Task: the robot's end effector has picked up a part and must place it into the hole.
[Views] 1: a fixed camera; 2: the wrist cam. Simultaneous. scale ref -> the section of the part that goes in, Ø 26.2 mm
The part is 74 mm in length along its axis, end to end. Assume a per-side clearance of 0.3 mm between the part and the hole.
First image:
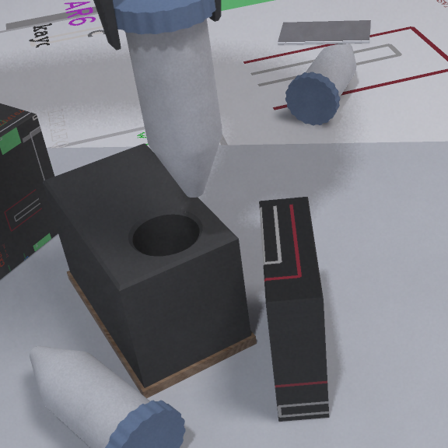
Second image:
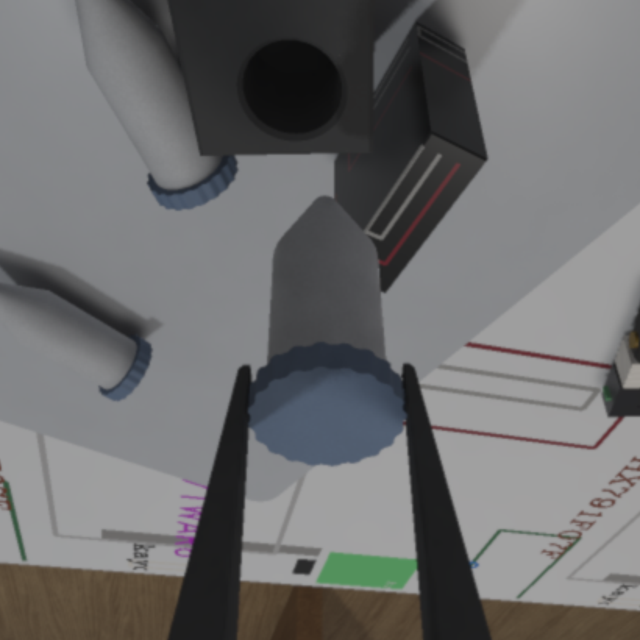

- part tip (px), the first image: [194, 192]
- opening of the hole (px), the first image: [165, 232]
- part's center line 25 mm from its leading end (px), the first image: [184, 132]
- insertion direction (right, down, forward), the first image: [0.09, 0.79, 0.60]
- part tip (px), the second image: [325, 205]
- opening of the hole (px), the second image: [292, 92]
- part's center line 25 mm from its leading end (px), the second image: [325, 266]
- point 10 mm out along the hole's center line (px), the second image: [291, 112]
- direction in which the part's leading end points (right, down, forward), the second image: [-0.05, -0.78, 0.62]
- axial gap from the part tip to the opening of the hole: 26 mm
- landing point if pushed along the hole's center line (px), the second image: [325, 149]
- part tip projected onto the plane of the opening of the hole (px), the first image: [203, 247]

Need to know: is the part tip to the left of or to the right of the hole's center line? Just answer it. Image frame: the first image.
right

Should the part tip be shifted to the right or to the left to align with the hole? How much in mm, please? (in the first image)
left, 14 mm

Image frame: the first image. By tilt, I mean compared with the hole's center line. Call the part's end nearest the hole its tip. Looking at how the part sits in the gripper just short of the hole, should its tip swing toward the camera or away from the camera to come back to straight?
Its tip should swing 2° away from the camera.

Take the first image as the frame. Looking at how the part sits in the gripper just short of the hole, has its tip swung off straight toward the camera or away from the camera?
Its tip has swung 2° toward the camera.

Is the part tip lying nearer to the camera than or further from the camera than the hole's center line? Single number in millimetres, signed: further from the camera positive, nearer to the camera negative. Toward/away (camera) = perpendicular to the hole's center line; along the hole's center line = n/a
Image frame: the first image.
-14

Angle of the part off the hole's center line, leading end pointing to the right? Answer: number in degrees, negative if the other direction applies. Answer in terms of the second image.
0
